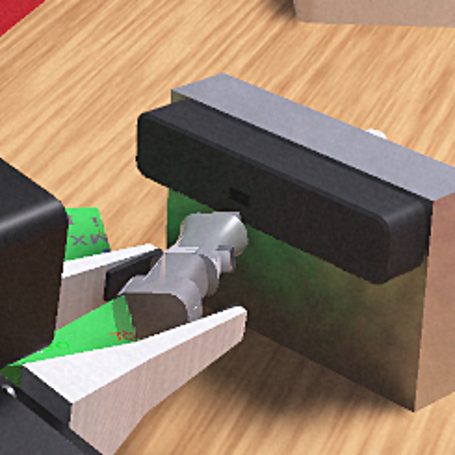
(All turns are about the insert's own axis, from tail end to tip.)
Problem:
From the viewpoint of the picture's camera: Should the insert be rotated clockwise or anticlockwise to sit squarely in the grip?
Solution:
clockwise
